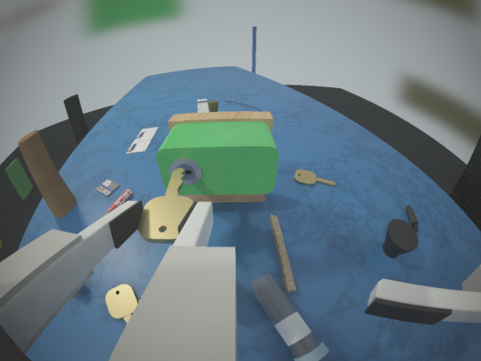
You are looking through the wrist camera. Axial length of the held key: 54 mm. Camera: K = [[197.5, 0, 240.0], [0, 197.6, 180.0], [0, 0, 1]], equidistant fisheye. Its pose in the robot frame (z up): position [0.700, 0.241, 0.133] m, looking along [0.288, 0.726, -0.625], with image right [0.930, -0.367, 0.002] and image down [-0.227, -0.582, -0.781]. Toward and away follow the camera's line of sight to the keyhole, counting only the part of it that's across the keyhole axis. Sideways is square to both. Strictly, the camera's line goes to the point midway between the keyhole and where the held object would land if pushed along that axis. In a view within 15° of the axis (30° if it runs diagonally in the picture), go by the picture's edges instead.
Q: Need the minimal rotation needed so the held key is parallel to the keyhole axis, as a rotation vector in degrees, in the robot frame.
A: [0, 0, -2]

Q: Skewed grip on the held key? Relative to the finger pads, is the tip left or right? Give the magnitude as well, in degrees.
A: left, 2.4°

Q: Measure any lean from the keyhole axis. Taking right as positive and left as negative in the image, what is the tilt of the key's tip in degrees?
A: -2.2°

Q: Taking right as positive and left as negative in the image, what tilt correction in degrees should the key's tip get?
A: 2.2°

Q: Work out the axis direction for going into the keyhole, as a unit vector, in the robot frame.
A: [0.35, 0.94, 0.00]

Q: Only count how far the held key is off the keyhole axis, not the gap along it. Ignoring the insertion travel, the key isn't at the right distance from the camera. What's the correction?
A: Move it farther from the camera.
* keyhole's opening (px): [185, 172]
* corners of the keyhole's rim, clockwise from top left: [179, 170], [191, 170], [191, 174], [180, 174]
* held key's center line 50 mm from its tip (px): [163, 233]
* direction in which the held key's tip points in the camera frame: [-0.06, -0.62, 0.78]
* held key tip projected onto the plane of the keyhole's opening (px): [182, 164]
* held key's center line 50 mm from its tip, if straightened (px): [159, 233]
